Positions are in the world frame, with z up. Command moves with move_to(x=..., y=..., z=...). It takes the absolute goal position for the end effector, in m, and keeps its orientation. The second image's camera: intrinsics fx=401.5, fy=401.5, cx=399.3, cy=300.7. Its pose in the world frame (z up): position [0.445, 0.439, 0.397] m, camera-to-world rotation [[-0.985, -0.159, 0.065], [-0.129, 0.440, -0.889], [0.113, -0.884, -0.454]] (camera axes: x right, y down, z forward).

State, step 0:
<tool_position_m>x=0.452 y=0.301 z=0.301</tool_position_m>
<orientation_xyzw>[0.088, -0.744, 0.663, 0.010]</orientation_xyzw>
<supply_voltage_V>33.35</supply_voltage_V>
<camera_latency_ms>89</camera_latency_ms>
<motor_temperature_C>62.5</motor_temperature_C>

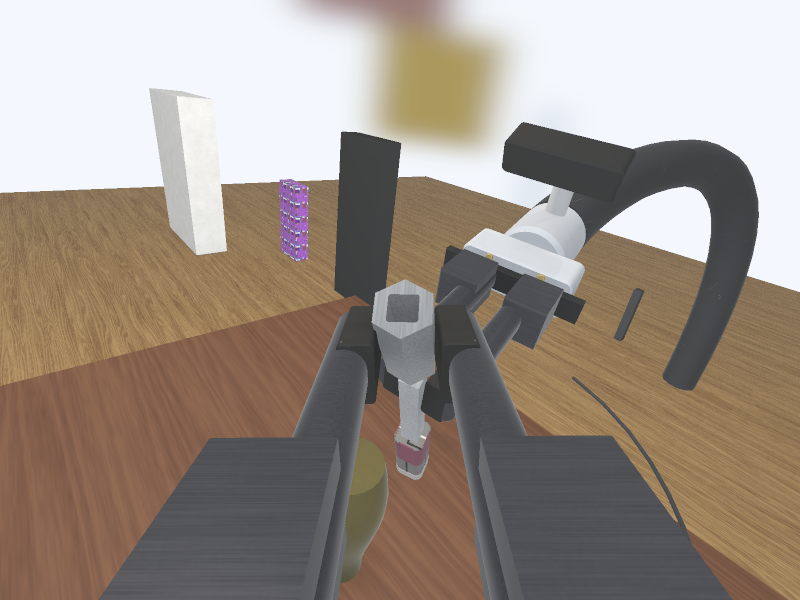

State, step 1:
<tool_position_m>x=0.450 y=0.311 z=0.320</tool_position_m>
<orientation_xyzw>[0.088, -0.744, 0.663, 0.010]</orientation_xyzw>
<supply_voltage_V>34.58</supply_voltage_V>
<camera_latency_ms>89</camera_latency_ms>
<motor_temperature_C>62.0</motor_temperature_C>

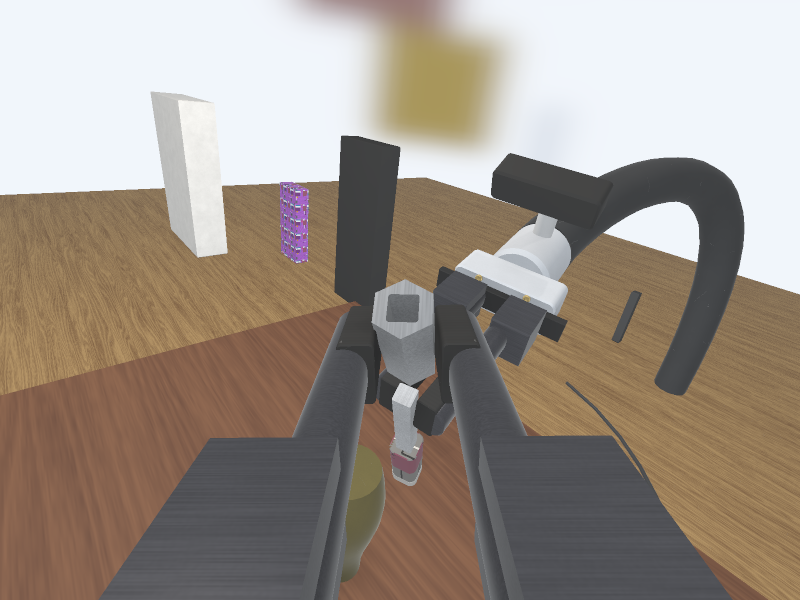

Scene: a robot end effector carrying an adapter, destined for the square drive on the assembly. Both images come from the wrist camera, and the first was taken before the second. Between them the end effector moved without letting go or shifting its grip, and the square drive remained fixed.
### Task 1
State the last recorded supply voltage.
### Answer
34.58 V
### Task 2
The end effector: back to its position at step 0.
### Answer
move_to(x=0.452, y=0.301, z=0.301)
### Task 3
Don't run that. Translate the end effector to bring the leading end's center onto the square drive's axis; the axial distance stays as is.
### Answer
move_to(x=0.453, y=0.312, z=0.319)
